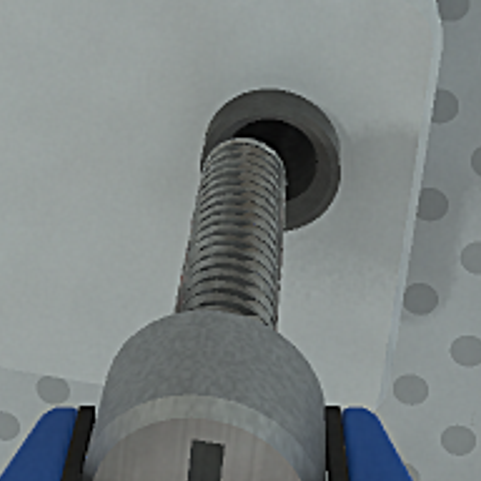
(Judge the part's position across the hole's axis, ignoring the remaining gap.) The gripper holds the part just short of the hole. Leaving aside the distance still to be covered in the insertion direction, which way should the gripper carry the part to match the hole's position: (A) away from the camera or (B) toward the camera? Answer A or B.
A
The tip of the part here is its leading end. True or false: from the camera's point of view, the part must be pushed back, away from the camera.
True
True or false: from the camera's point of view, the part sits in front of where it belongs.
True
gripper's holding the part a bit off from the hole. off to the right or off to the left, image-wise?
to the left
